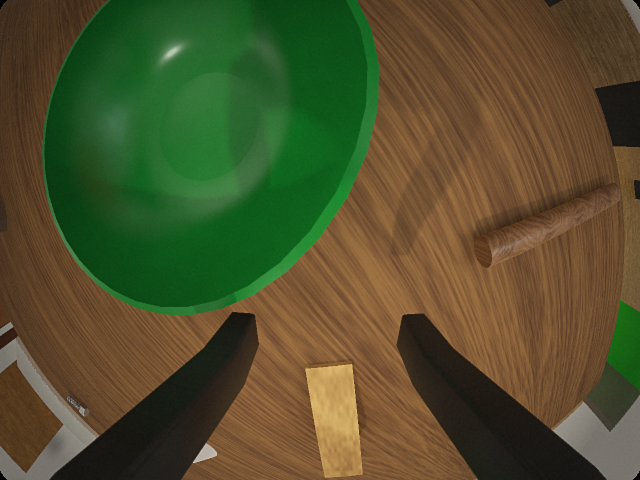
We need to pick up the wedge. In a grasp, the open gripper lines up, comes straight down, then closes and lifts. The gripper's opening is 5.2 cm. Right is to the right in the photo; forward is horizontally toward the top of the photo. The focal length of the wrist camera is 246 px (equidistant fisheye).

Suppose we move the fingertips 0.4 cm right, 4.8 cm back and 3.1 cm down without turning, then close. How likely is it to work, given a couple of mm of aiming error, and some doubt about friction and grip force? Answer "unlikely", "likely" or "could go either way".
unlikely

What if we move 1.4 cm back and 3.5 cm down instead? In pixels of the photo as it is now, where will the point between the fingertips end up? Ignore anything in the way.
(326, 316)

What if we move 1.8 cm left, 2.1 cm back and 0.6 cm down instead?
(286, 363)
